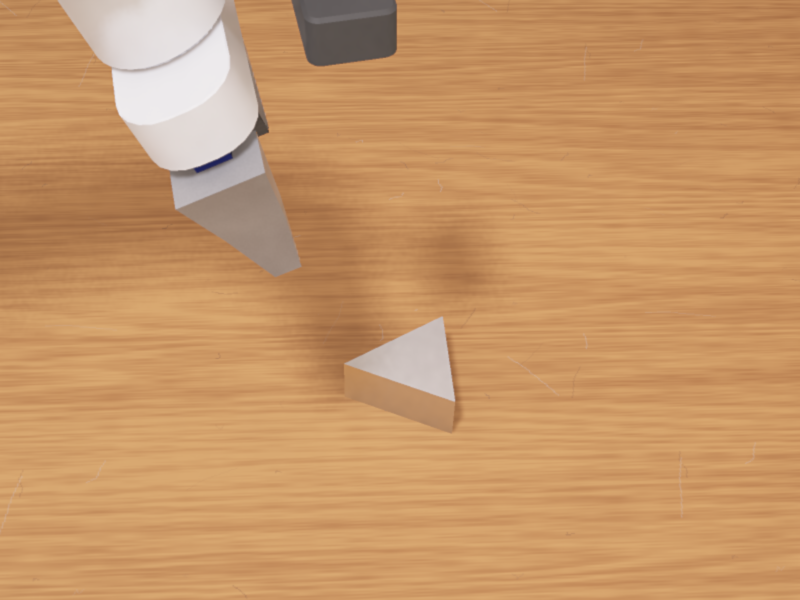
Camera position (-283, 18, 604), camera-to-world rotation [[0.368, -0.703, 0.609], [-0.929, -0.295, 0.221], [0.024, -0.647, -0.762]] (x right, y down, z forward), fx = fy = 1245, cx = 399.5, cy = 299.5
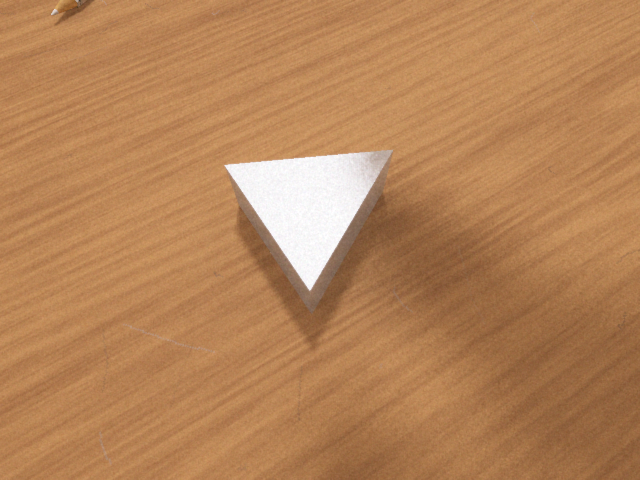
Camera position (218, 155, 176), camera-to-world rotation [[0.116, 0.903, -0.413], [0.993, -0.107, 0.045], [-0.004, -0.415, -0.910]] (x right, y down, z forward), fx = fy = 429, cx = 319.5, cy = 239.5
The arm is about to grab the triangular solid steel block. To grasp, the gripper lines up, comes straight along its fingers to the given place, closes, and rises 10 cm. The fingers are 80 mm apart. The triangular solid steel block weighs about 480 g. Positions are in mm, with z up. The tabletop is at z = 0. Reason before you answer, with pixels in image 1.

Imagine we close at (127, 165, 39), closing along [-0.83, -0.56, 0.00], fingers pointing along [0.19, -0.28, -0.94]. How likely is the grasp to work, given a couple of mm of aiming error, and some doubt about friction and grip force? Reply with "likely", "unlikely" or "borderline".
Open fingertips: (387, 308) and (417, 416)
Their height above the table: 39 mm
Way in: clear.
Between the pads: nothing. They close 5 mm short of it.
Answer: unlikely
